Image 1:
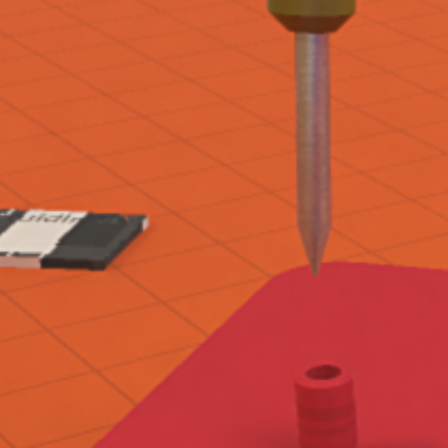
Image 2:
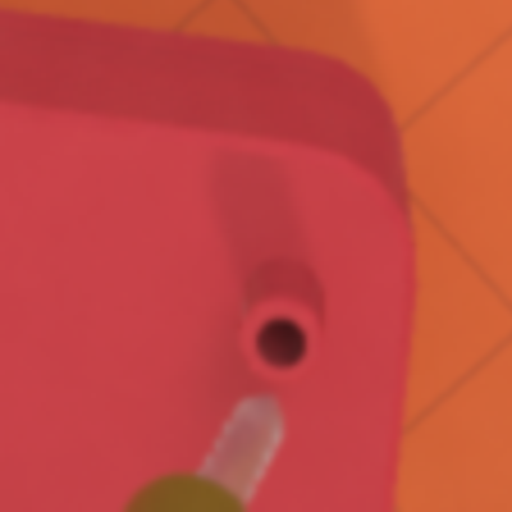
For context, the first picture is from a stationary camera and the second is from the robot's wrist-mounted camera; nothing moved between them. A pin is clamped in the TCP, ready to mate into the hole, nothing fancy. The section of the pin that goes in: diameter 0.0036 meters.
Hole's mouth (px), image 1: (323, 372)
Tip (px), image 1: (315, 275)
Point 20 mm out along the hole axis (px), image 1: (310, 197)
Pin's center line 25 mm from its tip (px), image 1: (312, 37)
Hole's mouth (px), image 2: (281, 343)
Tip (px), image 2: (272, 398)
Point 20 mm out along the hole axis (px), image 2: (276, 441)
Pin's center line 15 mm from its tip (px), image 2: (230, 473)
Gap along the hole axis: 11.1 mm
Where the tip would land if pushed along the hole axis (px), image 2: (275, 346)
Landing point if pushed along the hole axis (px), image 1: (322, 370)
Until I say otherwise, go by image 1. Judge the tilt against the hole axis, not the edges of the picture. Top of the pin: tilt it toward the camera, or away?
Toward
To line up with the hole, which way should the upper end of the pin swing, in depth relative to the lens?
Toward the lens
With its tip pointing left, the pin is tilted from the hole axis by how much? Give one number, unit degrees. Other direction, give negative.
3
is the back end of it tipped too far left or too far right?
right
